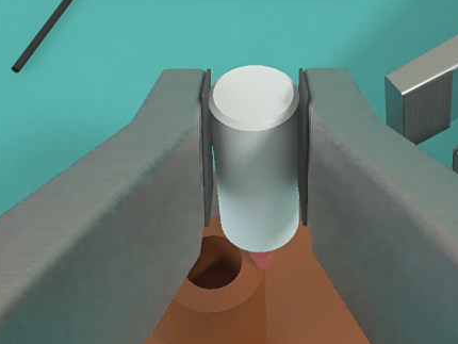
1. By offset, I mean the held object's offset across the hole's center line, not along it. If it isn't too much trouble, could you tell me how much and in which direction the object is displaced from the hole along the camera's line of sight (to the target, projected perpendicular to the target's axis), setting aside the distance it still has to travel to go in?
1.9 mm toward the camera

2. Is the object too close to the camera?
Yes.

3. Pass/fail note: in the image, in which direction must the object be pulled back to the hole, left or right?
Left

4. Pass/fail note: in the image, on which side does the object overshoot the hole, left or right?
Right

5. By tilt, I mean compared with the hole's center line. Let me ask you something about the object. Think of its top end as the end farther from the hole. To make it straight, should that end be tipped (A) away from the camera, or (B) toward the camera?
B

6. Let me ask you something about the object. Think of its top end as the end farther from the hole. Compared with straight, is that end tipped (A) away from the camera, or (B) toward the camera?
A

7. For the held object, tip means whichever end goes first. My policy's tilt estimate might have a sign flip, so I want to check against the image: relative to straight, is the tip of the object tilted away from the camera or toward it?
The tip is tilted toward the camera.
